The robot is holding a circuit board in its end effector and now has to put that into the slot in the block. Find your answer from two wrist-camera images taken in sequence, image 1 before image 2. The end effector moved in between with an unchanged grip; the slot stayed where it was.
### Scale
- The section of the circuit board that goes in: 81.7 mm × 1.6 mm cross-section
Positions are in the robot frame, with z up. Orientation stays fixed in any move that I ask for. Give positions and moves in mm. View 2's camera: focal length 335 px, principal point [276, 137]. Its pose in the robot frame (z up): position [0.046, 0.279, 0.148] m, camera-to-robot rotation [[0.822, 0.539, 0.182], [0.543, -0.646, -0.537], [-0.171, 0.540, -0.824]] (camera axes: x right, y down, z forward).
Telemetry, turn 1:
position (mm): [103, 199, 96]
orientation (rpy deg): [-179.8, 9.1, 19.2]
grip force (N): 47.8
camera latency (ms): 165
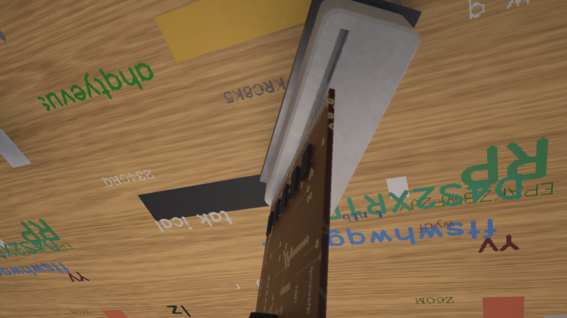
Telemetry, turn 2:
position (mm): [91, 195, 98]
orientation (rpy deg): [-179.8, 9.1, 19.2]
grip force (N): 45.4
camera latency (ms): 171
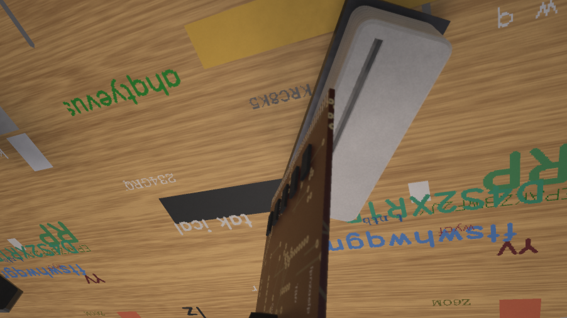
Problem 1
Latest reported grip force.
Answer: 45.4 N
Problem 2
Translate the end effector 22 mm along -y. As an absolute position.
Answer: [91, 173, 98]
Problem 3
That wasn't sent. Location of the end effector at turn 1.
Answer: [103, 199, 96]
